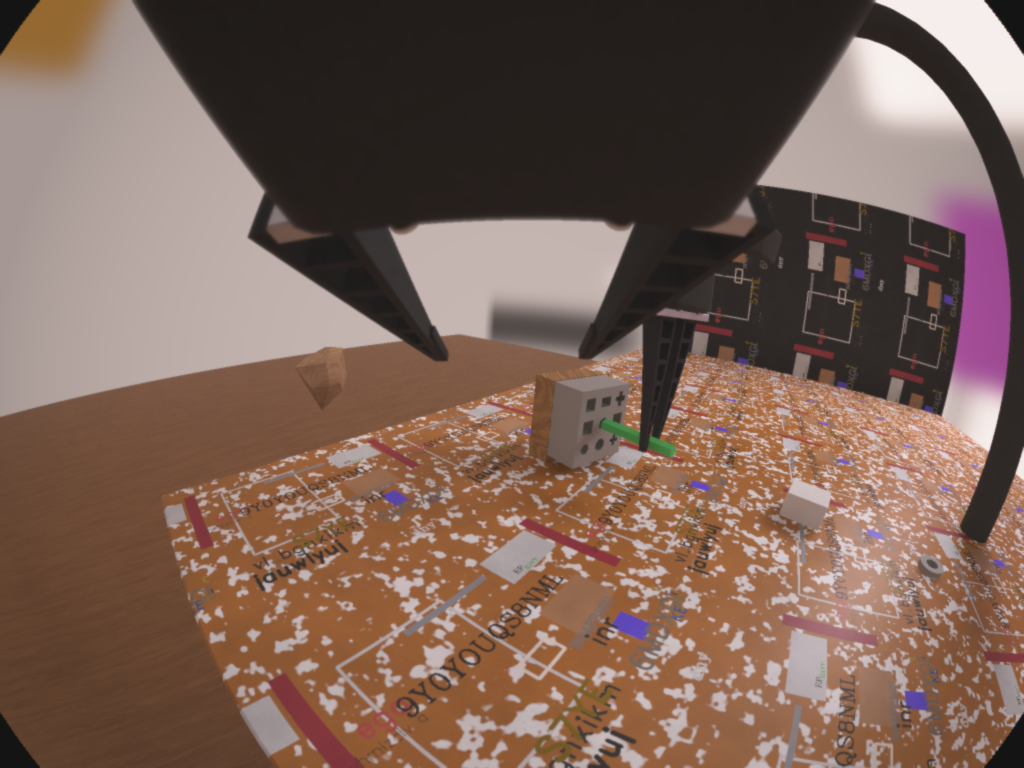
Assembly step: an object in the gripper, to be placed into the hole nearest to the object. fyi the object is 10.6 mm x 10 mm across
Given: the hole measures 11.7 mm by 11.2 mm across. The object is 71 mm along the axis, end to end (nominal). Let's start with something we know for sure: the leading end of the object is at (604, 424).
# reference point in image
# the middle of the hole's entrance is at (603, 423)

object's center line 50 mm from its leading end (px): (651, 443)
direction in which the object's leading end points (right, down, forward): [-0.63, -0.25, 0.73]
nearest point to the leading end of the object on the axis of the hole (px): (604, 424)
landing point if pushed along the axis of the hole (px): (602, 423)

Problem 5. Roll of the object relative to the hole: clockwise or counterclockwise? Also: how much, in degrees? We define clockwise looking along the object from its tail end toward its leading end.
Unclear from this view: somewhere between 18° clockwise and 18° counterclockwise. A closer look or another angle would help.

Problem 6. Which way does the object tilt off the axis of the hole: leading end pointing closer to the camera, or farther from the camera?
closer

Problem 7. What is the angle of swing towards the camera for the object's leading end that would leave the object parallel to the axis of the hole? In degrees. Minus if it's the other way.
-2

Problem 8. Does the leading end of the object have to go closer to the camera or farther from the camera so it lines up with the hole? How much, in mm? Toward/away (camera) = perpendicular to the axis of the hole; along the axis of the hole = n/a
farther, 1.0 mm
